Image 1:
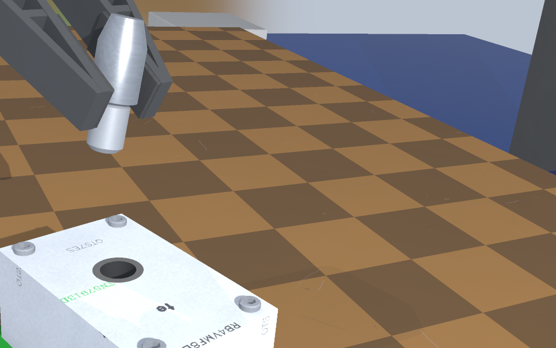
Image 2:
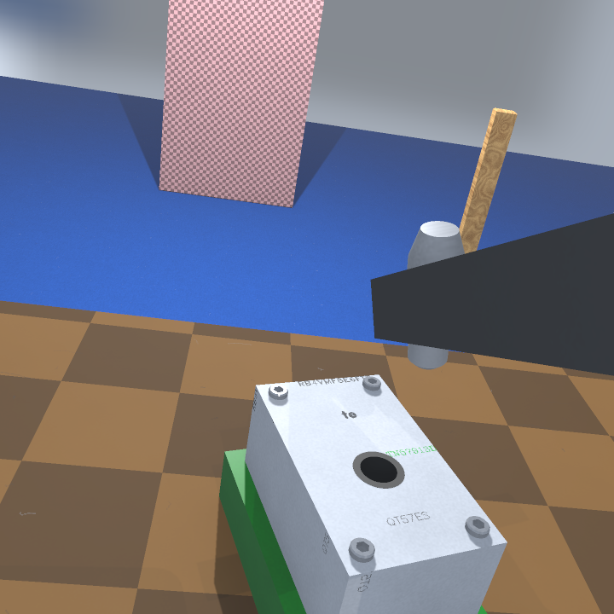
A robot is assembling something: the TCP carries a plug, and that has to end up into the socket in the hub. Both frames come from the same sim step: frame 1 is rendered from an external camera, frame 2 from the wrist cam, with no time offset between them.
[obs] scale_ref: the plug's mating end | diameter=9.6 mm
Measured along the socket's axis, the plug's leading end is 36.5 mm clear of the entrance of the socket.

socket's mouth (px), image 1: (118, 269)
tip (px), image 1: (103, 150)
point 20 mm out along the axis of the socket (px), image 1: (119, 206)
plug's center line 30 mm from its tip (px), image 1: (123, 38)
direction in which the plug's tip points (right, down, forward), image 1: [-0.23, 0.95, 0.23]
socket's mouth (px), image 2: (378, 469)
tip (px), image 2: (426, 361)
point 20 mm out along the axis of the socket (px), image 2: (394, 410)
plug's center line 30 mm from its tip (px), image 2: (437, 251)
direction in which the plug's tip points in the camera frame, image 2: [0.02, 0.85, 0.53]
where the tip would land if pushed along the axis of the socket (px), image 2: (394, 474)
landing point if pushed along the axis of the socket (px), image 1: (102, 270)
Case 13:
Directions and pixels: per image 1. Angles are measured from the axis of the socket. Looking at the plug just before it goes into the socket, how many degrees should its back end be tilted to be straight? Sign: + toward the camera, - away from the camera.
+6°
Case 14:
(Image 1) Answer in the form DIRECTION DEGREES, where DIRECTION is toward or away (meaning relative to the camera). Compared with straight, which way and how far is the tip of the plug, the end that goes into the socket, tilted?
toward 6
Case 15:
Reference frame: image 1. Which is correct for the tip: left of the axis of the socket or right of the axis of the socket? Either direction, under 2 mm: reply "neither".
left
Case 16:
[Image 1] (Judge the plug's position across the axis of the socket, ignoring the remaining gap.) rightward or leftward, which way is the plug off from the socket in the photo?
leftward
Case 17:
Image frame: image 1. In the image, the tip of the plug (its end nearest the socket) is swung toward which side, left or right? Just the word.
left
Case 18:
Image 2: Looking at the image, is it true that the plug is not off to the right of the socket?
No
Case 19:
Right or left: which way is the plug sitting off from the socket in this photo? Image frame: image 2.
right
